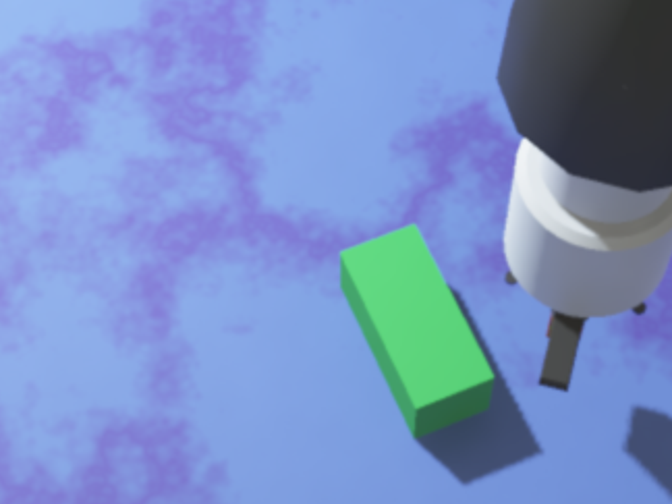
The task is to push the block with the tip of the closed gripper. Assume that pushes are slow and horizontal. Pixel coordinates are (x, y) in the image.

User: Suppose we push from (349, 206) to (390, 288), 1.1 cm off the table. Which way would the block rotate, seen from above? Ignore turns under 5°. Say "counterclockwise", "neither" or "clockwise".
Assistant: neither
